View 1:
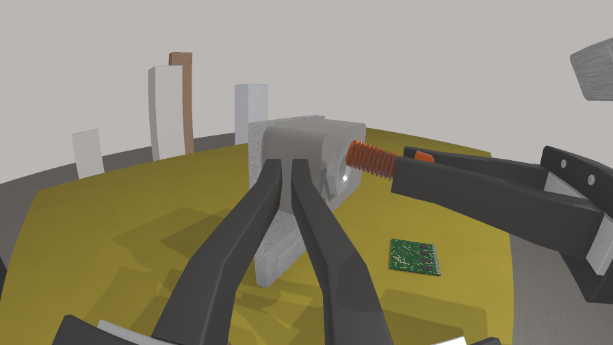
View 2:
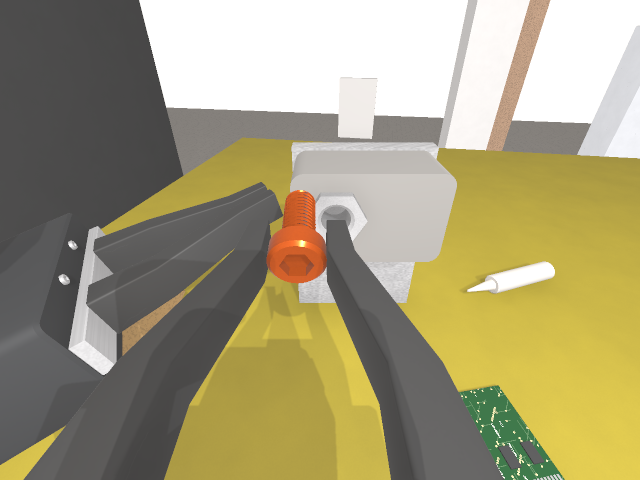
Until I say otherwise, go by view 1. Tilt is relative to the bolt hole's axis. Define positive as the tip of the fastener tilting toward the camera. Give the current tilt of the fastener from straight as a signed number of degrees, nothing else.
3
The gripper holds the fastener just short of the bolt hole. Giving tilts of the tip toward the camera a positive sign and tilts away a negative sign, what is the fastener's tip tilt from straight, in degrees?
+3°
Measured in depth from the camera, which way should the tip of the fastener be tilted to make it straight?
Away from the camera
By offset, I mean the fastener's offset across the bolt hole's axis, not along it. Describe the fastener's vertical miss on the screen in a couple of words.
Too far up
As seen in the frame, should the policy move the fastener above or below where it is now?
Below
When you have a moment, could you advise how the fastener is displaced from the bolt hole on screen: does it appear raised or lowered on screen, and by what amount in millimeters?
Raised, 10.8 mm
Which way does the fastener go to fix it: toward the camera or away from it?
Away from the camera, 23.1 mm.
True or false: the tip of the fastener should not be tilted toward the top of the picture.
True
